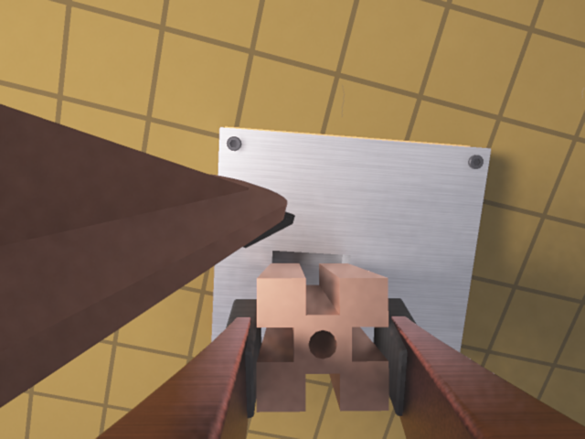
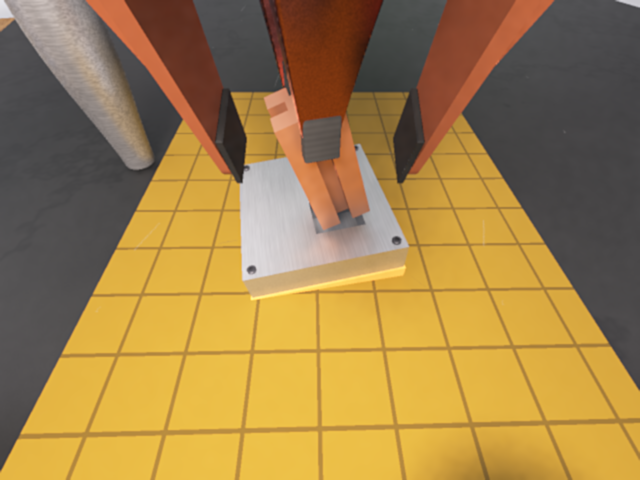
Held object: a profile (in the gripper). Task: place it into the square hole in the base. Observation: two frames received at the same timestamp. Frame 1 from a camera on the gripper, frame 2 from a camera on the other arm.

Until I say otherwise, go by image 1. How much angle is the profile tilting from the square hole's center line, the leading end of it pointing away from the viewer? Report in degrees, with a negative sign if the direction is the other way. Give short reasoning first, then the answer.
If it were straight, the profile would be seen about 21° from end-on
It's seen about 8° from end-on
Its rear end leans 21 - 8 = 13° toward the viewer, so its leading end points away from the viewer
Answer: 13
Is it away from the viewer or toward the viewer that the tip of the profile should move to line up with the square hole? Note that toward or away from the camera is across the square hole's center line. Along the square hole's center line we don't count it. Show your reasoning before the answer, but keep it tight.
Image 1: leading end at (309, 301), square hole at (308, 290)
Image 2: leading end at (339, 203), square hole at (335, 211)
Let g be the gap along the axis, d the offset away from image 1's camera, and s the offset to the right in image 1
s ≈ -0.7 mm
In image 1 it looks 4.5 mm out along the axis: 0.33 g + 0.94 d + 0.01 s = 4.5
In image 2 it looks 4.7 mm out along the axis: 0.69 g + 0.3 d + 0.66 s = 4.7
Solving: g = 6.4 mm, d = 2.6 mm
Answer: toward
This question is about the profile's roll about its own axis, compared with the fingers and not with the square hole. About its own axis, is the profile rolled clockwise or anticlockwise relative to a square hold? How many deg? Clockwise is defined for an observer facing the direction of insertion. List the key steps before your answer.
Across its leading end, its midline runs from (270, 302) to (347, 301)
Square in the fingers, that would run from (270, 302) to (347, 301)
So it's rolled about 0°
Answer: 0°
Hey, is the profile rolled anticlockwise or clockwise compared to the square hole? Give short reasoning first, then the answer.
Across its leading end, its midline runs from (270, 302) to (347, 301)
Matched to the square hole, that would run from (270, 299) to (347, 304)
So it's rolled about 4° anticlockwise
Answer: anticlockwise
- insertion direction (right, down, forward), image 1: [-0.04, -0.19, 0.98]
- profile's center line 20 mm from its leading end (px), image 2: (331, 181)
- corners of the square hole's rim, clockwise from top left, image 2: (307, 199), (352, 190), (365, 224), (316, 234)
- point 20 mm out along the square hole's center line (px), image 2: (334, 187)
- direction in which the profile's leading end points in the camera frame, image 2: [0.29, 0.53, 0.80]
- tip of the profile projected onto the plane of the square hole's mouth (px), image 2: (339, 210)
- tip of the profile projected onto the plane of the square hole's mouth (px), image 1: (308, 296)
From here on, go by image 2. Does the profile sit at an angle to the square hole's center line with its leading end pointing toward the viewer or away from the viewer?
away
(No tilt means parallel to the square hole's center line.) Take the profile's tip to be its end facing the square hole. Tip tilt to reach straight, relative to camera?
4° toward the camera.
